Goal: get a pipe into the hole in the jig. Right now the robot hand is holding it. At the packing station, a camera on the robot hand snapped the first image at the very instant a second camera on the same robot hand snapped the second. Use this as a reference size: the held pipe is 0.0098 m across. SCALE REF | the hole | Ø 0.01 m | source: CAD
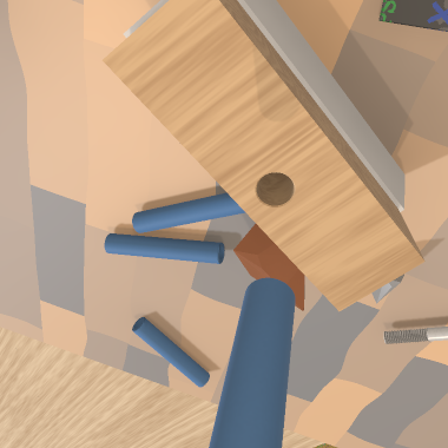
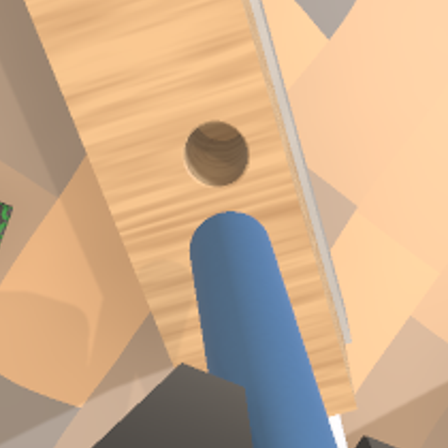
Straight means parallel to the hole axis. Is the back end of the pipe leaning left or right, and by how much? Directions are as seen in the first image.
Left, 8°
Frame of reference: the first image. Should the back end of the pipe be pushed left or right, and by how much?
Right, 8°
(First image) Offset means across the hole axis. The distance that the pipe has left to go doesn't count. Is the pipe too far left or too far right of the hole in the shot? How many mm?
Left, 3 mm
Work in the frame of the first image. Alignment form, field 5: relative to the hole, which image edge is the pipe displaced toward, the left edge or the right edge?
Left edge
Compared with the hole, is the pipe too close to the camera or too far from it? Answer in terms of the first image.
Too far
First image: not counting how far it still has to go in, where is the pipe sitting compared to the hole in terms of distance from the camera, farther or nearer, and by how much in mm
farther, 1 mm
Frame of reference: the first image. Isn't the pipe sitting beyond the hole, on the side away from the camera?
Yes
